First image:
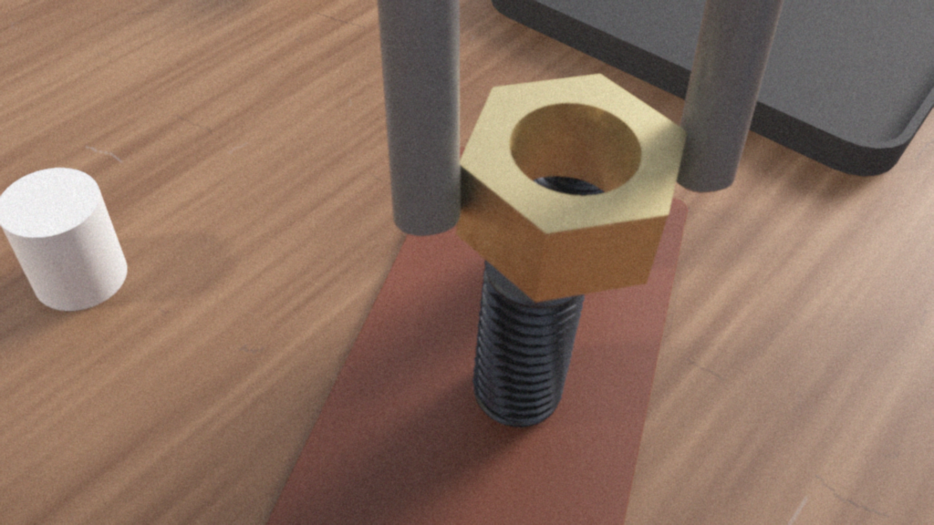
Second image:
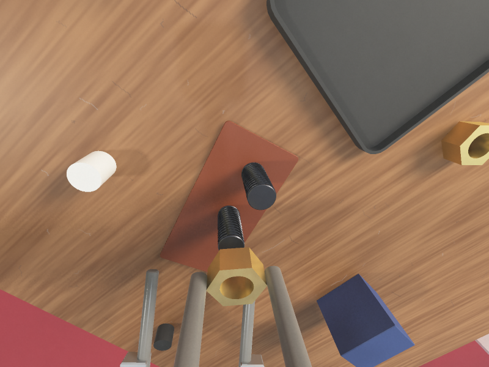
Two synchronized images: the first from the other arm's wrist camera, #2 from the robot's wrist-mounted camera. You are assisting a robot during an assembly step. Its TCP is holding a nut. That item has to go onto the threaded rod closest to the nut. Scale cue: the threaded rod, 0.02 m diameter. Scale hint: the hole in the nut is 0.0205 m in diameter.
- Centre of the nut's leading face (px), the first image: (562, 219)
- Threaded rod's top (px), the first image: (537, 264)
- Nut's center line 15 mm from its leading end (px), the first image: (573, 156)
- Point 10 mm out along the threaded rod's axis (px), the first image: (543, 227)
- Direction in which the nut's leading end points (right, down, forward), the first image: [-0.03, 0.62, 0.78]
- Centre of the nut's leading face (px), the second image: (235, 266)
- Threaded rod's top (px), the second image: (231, 246)
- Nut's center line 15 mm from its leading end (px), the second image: (236, 285)
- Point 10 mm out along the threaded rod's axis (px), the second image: (232, 256)
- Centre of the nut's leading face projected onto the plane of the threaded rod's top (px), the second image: (234, 250)
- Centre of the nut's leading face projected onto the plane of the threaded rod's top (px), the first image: (552, 277)
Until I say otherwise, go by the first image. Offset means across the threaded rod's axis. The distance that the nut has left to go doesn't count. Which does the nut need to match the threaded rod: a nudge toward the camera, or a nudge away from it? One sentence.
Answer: It needs a nudge away from the camera.
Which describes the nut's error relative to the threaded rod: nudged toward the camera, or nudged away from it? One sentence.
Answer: It's nudged toward the camera.
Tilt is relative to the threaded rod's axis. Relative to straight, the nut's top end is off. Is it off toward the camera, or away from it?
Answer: toward
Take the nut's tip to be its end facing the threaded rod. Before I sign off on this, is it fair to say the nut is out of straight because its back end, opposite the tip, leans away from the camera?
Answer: No
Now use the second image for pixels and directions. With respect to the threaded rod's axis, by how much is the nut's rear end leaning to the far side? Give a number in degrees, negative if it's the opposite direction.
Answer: 2
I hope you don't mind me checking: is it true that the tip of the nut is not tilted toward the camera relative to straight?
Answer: No
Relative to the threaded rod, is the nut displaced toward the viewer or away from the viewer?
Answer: Away from the viewer
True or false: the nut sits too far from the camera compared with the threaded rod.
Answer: True
